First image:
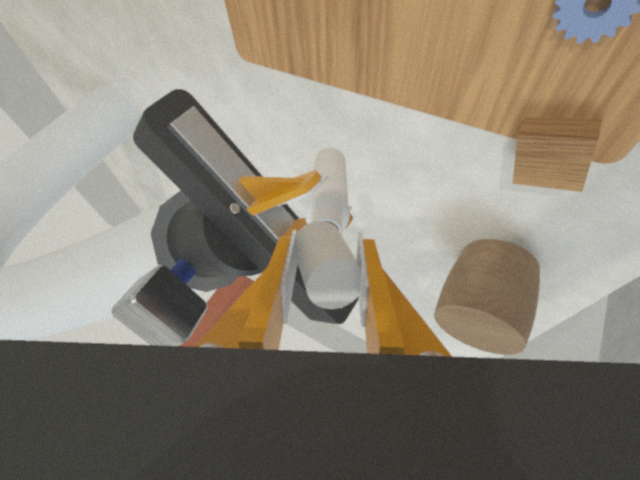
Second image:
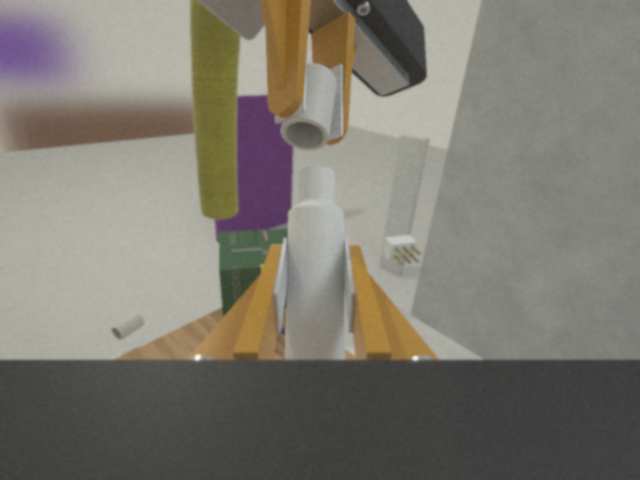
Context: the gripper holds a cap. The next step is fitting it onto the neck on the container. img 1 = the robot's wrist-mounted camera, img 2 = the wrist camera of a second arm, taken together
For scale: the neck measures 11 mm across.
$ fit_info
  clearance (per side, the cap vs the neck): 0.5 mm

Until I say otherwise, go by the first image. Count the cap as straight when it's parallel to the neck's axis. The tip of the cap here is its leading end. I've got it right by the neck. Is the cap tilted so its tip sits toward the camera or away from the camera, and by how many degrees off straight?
Tip away from the camera, 3°
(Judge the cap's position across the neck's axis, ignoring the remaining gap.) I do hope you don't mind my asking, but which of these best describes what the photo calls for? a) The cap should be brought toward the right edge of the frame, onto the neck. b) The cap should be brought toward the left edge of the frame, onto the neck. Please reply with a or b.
a
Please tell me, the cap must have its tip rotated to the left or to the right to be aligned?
To the right.
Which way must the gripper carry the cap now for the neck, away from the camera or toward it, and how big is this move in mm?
Away from the camera, 2.7 mm.
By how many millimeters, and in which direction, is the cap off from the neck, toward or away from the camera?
2.7 mm toward the camera
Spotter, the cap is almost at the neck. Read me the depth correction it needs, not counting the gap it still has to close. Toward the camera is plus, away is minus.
-2.7 mm
